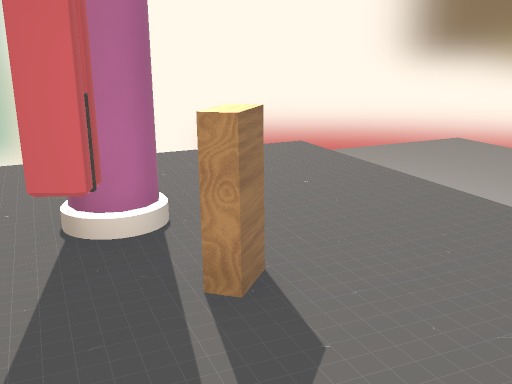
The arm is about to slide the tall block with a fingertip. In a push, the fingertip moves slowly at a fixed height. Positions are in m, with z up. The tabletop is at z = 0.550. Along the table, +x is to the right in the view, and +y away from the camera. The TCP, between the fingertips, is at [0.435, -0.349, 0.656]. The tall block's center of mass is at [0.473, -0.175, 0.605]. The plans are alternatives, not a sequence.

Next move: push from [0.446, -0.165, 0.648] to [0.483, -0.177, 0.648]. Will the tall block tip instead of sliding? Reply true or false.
true

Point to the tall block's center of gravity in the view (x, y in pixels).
[233, 197]

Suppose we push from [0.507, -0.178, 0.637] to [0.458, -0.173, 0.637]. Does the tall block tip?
Yes

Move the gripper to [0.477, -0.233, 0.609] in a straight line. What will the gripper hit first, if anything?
Nothing

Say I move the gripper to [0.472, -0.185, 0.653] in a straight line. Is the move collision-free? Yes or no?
No

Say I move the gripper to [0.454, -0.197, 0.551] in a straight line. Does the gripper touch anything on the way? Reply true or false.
true
